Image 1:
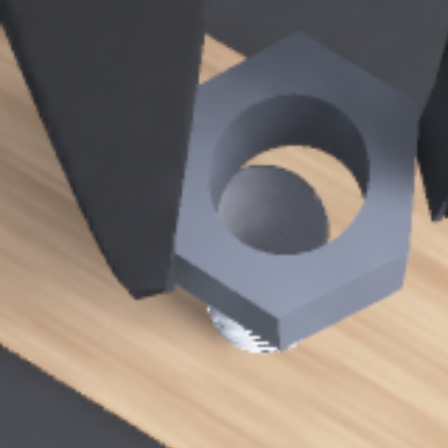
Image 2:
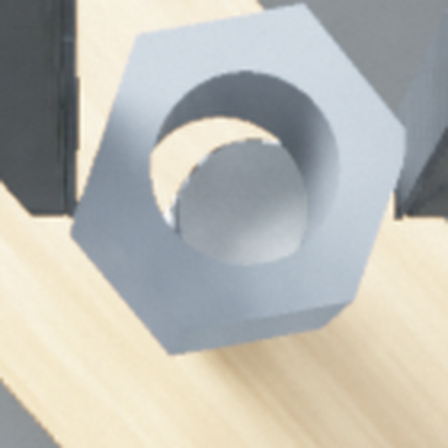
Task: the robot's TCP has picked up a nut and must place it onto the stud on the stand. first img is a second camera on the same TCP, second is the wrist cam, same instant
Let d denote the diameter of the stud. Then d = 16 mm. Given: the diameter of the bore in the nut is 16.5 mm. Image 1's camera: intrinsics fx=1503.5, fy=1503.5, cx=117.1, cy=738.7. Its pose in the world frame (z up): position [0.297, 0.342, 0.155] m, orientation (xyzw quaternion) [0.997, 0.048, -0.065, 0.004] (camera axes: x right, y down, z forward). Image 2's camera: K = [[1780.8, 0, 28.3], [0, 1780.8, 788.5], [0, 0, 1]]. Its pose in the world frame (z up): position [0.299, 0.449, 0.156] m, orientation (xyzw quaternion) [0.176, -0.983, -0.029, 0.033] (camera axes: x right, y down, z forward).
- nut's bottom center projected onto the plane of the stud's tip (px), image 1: (290, 225)
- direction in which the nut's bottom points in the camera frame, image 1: [0.13, 0.00, 0.99]

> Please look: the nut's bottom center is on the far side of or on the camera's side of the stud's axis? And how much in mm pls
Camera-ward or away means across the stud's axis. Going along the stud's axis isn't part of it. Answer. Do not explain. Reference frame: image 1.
far side, 0.2 mm
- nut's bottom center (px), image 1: (290, 219)
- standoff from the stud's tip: 1.9 mm

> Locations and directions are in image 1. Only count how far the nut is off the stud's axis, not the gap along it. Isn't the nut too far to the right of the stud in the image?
Yes

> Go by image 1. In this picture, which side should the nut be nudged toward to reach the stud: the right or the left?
It should be nudged toward the left.
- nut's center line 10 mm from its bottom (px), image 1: (289, 187)
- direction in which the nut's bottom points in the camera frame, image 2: [-0.05, -0.07, 1.00]
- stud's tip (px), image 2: (254, 218)
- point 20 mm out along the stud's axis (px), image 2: (297, 159)
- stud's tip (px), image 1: (259, 230)
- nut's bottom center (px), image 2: (221, 208)
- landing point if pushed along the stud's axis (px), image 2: (217, 213)
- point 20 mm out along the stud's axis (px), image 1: (252, 164)
